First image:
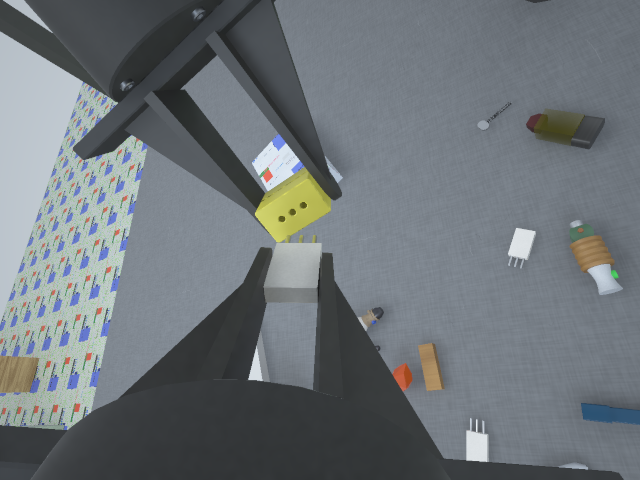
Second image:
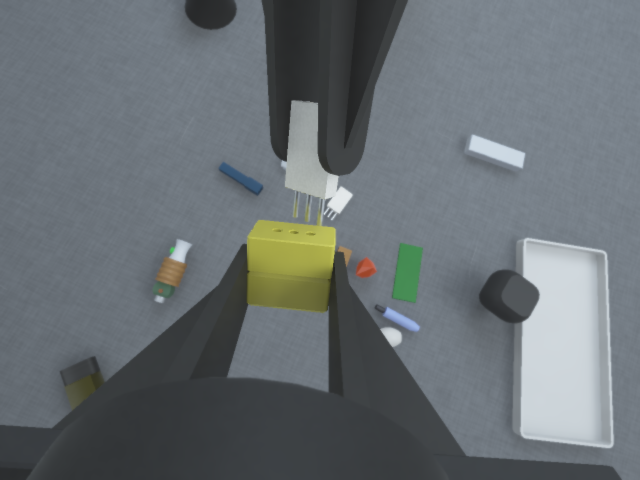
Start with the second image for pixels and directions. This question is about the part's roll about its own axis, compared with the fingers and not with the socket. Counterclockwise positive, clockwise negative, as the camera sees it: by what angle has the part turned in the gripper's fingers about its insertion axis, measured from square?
6.4°
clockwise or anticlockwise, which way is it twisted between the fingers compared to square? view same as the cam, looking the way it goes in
anticlockwise
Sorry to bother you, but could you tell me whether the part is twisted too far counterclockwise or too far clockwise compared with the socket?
Clockwise
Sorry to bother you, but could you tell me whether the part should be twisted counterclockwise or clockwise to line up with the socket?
Counterclockwise
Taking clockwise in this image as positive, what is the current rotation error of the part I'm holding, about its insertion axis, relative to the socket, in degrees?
+32.8°
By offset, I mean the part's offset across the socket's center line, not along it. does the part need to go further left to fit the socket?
yes
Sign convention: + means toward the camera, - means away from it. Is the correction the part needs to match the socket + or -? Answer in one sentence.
The correction is +.
